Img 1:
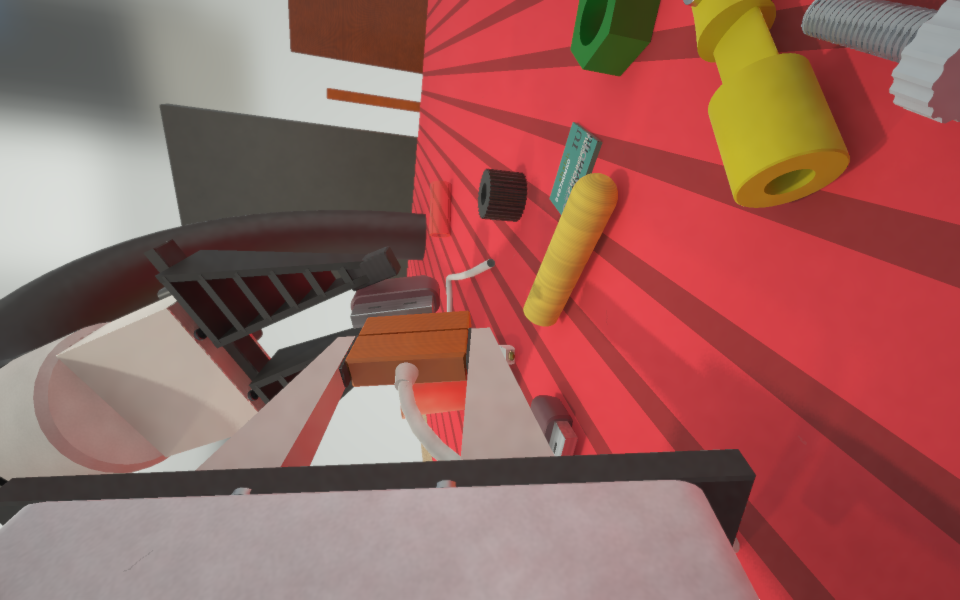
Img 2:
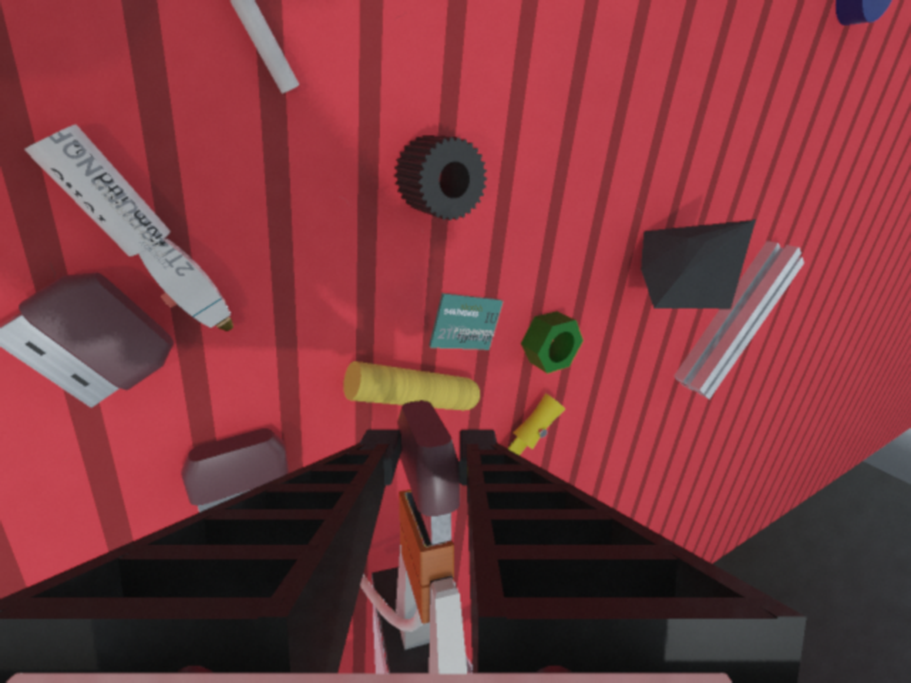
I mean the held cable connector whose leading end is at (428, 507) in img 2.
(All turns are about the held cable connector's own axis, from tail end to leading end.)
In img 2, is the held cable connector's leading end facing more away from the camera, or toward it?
Away
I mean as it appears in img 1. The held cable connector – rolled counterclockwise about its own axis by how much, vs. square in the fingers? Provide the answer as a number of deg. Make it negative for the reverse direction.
-17.6
